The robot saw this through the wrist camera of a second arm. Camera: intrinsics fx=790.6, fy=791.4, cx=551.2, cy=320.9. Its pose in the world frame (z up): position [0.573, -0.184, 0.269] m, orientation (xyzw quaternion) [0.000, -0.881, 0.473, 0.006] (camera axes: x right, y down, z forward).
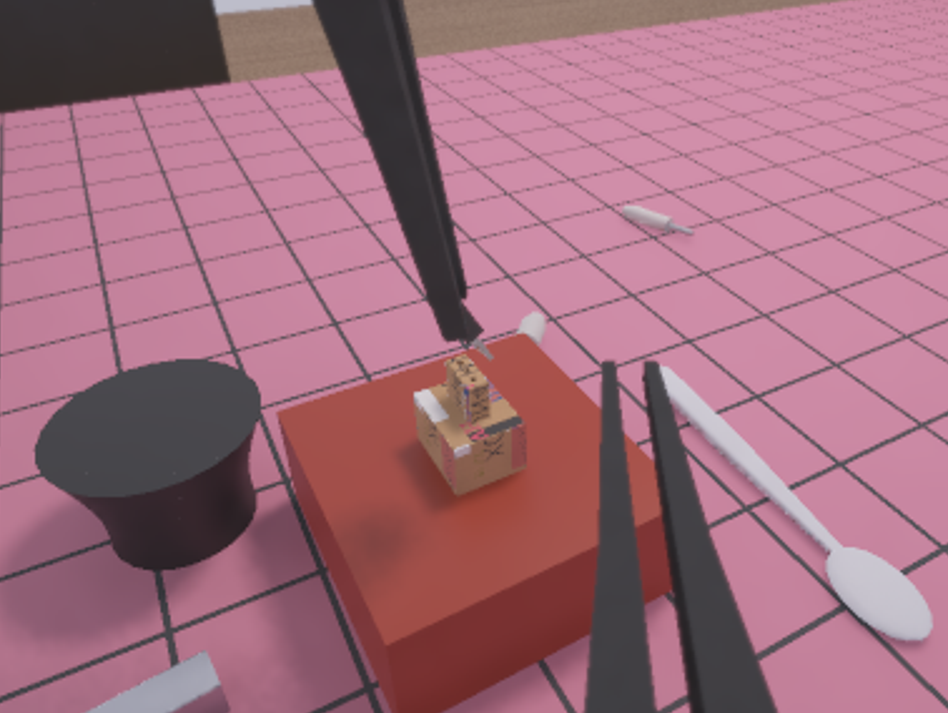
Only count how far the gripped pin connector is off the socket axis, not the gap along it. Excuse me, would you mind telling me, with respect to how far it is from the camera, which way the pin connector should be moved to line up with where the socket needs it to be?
Farther from the camera

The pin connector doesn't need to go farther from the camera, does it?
Yes, it does.

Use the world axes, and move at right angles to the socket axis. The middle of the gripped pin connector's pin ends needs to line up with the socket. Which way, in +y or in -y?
-y

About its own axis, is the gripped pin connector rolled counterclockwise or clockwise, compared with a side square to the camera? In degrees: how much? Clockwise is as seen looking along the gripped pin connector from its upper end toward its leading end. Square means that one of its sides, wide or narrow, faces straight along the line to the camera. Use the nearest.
Can't tell exactly from this view: probably between 14 degrees clockwise and 14 degrees counterclockwise. A closer look or another angle would help.

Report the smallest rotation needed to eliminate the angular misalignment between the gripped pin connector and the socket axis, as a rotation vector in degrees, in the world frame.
[6, -28, 0]

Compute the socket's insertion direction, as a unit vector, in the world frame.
[0.00, 0.00, -1.00]

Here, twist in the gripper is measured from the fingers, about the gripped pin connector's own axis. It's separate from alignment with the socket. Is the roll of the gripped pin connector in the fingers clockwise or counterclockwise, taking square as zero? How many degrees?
Can't tell exactly from this view: probably between 10 degrees counterclockwise and 37 degrees counterclockwise. A closer look or another angle would help.

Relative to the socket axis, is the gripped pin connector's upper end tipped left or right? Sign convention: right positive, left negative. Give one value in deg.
-29

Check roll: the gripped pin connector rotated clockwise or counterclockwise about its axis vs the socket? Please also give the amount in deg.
Hard to tell from this view: somewhere between 5 degrees clockwise and 23 degrees counterclockwise. A closer look or another angle would help.

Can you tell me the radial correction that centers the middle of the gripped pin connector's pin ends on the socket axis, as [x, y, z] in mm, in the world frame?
[6.8, -11.8, 0.0]

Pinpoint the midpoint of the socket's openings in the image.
(466, 370)

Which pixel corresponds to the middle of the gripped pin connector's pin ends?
(483, 352)

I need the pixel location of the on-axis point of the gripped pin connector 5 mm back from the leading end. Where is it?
(475, 341)

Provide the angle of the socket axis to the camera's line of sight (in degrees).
53

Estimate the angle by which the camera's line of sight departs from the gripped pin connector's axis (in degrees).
56

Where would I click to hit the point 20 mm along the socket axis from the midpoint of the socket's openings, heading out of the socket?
(463, 319)

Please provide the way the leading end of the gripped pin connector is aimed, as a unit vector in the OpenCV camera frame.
[0.46, 0.68, 0.57]

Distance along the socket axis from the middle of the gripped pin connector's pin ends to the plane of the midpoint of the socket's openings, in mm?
15.9 mm

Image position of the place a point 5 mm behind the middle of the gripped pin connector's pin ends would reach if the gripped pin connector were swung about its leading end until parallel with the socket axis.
(483, 338)

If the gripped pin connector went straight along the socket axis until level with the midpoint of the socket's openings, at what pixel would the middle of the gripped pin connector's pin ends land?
(485, 393)

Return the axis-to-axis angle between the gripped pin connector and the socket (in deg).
29
